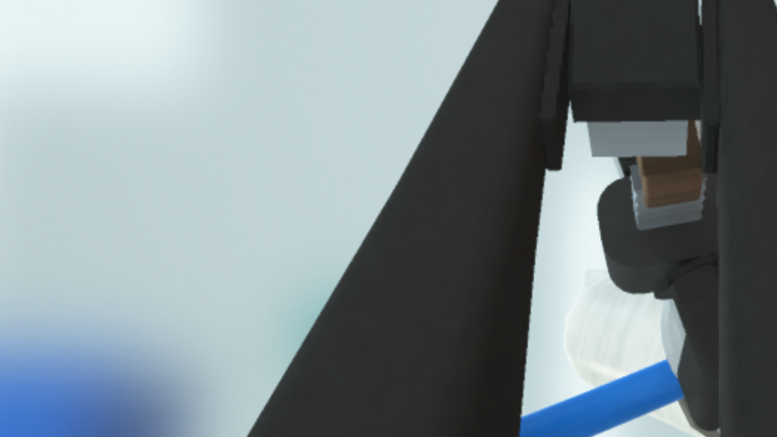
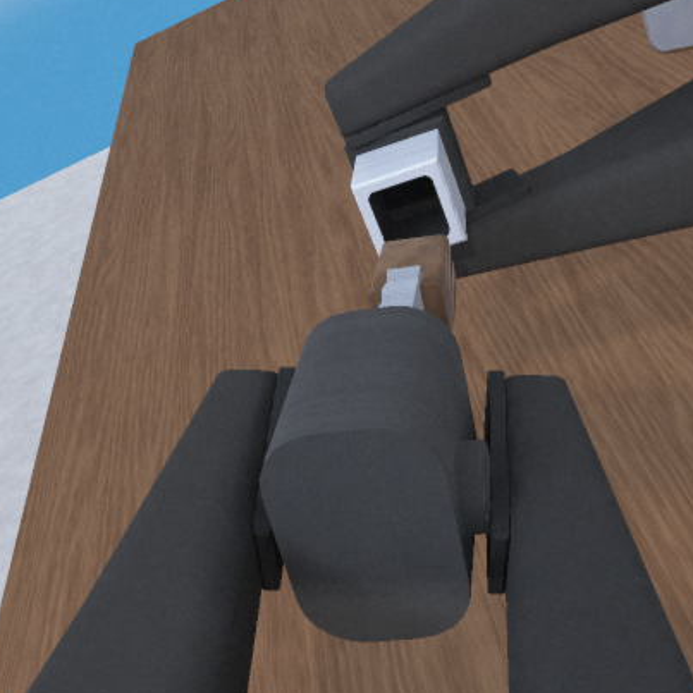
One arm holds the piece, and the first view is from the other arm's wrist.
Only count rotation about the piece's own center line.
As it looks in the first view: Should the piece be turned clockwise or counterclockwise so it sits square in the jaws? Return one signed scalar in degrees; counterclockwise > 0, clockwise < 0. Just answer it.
+11
